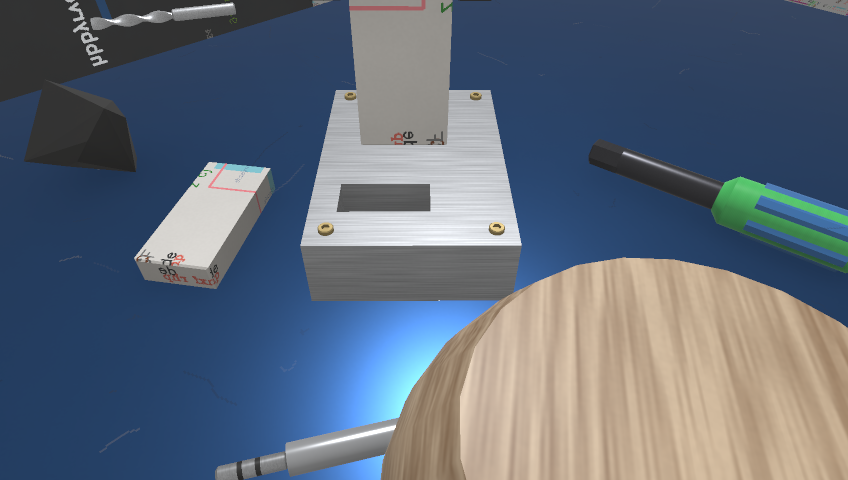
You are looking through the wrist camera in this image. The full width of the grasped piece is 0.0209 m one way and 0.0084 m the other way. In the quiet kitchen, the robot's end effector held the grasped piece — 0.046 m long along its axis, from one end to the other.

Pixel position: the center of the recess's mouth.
(384, 197)
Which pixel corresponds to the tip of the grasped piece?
(404, 136)
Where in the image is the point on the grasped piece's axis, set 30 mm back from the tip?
(401, 14)
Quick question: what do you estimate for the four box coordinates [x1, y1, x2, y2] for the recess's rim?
[336, 184, 430, 211]
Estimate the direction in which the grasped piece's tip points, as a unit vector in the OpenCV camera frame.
[-0.01, 0.74, 0.67]
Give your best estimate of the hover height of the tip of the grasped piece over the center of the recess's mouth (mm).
16.5 mm
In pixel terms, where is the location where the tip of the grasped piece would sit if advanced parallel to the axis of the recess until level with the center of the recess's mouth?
(405, 189)
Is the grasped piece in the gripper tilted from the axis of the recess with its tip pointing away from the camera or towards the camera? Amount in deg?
towards, 0.8°
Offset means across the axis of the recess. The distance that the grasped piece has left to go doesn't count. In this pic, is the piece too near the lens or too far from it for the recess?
Too far
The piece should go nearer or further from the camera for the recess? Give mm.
Nearer, 3.2 mm.
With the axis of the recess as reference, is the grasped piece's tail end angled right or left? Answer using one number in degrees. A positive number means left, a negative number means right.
-0.1
